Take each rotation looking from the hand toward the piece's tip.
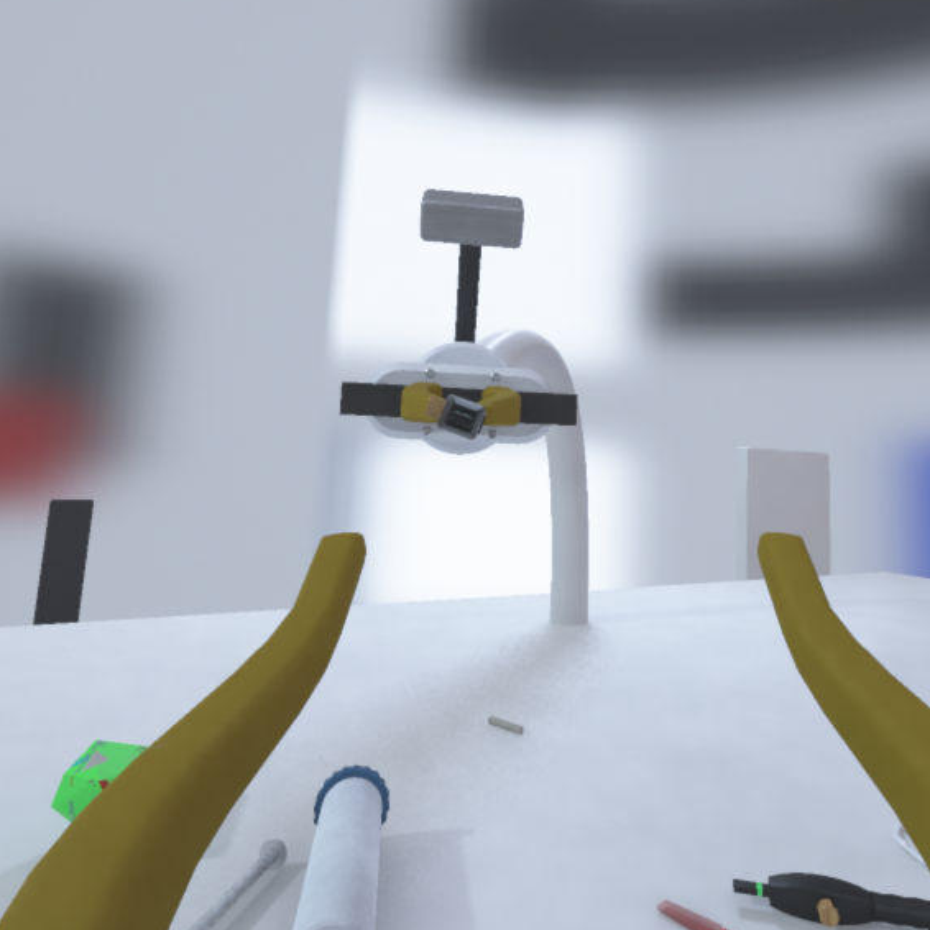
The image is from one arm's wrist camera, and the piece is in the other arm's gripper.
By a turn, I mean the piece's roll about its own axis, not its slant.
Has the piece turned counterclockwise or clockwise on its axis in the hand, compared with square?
Counterclockwise
